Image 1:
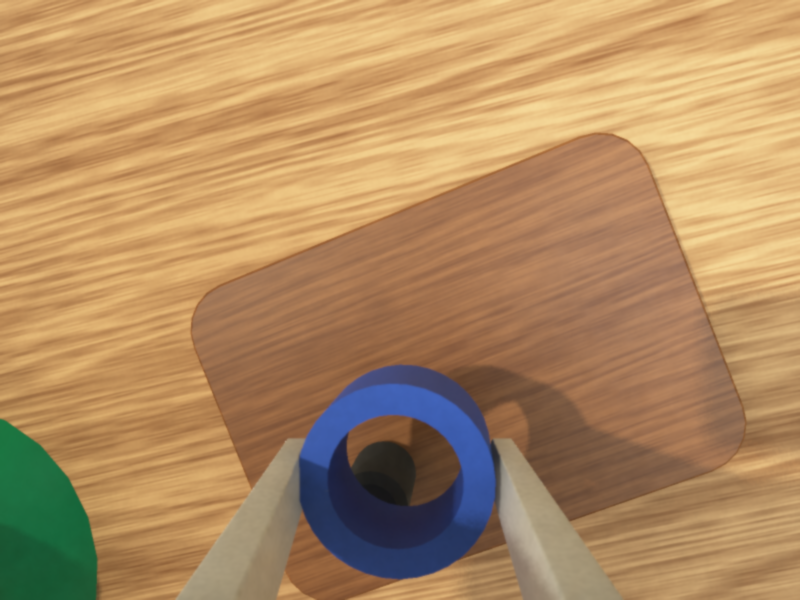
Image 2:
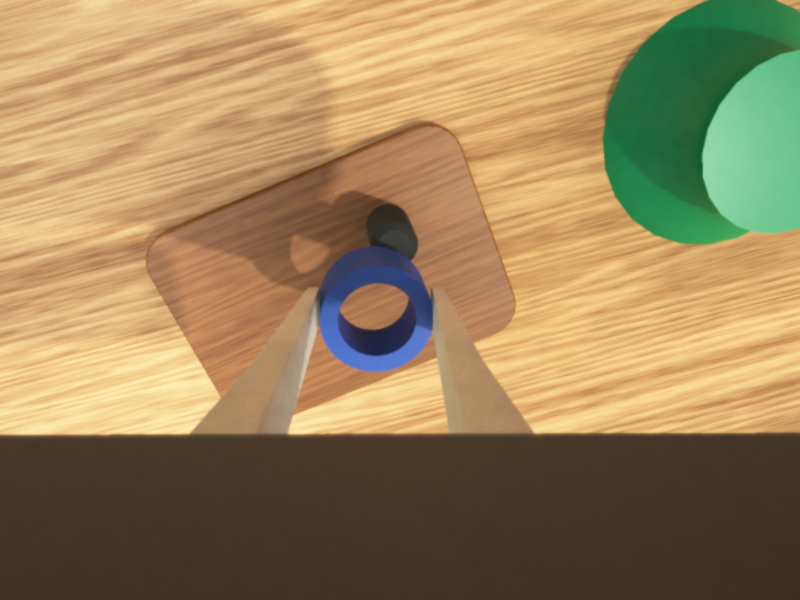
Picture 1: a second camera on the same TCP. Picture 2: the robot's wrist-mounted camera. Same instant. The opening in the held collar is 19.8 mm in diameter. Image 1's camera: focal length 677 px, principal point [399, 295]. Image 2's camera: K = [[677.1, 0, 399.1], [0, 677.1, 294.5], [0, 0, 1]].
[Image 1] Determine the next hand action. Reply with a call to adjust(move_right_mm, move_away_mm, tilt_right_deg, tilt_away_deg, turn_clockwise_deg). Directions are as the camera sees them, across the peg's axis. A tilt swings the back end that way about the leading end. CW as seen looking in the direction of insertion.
adjust(-2.2, 14.0, 0, -1, 0)
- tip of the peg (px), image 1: [370, 511]
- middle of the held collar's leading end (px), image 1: [404, 448]
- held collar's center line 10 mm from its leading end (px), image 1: [399, 467]
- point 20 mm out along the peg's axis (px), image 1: [351, 561]
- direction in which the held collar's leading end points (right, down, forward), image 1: [0.09, -0.06, 0.99]
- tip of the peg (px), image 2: [395, 247]
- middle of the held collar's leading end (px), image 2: [372, 296]
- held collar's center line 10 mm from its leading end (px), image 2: [375, 310]
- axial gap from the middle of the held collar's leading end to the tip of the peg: 4.3 mm
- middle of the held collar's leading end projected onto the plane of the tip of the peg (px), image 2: [371, 290]
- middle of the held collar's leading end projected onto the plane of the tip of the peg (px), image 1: [406, 441]
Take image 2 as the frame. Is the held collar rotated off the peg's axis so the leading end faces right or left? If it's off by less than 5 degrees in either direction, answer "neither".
neither
